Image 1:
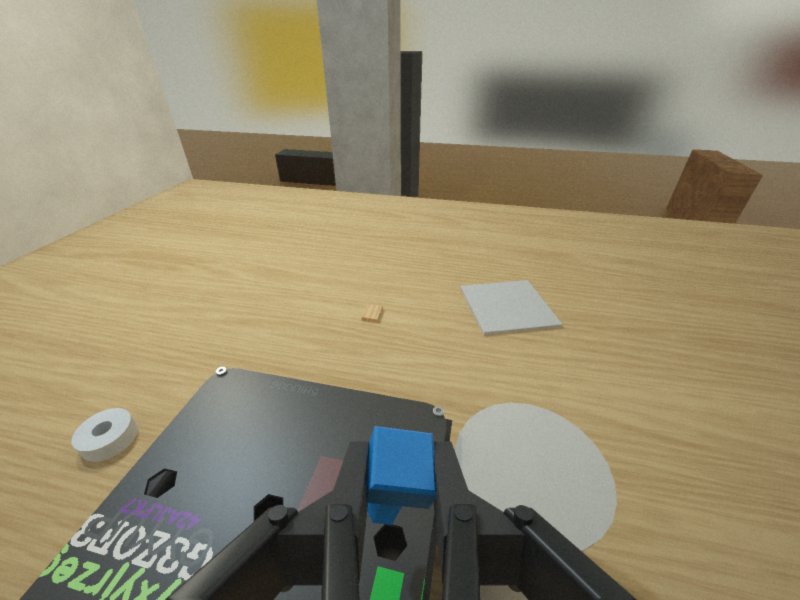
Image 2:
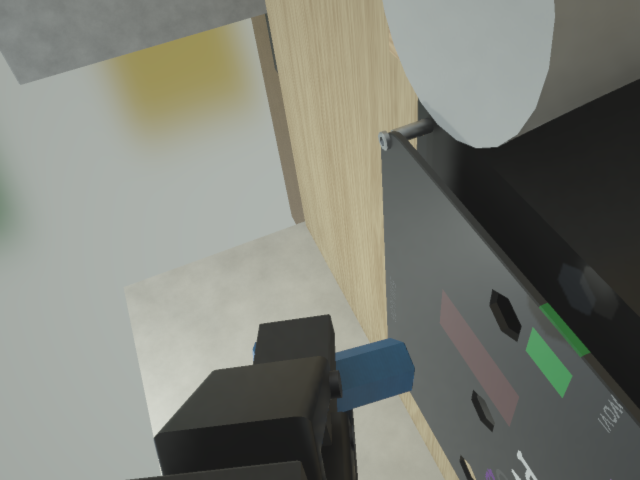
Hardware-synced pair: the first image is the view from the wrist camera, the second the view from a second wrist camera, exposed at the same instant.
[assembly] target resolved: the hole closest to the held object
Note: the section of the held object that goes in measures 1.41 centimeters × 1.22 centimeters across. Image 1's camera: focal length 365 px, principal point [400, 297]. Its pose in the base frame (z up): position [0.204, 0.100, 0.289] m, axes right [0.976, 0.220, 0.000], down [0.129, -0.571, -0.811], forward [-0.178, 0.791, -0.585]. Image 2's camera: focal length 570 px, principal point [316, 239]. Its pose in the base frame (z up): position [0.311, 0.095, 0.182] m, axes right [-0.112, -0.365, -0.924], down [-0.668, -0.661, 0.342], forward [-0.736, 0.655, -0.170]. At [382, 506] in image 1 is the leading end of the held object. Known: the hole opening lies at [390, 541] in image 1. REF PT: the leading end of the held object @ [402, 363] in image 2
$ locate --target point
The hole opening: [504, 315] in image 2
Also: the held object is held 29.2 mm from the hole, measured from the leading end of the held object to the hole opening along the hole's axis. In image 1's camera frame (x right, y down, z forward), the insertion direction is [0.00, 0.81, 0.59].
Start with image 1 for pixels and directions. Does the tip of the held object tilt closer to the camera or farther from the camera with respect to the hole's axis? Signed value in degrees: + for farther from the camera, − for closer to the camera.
4
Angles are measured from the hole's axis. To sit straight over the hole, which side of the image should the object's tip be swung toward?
Right
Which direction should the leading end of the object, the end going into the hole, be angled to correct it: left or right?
right
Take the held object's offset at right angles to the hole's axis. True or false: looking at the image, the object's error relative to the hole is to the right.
False
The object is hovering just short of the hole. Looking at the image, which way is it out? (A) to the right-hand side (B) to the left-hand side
B
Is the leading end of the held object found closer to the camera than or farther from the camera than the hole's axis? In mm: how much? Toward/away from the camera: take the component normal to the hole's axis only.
0.7 mm farther
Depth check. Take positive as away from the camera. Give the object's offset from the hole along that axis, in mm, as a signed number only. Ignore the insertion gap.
+0.7
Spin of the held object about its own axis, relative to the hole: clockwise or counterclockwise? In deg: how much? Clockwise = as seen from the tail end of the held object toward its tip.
13° counterclockwise
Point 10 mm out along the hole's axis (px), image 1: [389, 530]
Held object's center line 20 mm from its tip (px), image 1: [394, 481]
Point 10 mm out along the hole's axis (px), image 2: [470, 329]
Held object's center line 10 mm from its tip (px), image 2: [366, 373]
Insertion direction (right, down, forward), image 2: [0.92, -0.34, 0.17]
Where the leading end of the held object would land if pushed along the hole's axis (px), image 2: [503, 320]
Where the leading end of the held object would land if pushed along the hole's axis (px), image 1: [384, 539]
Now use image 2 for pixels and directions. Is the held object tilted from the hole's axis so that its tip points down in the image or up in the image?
Down
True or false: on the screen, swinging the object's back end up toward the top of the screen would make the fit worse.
True
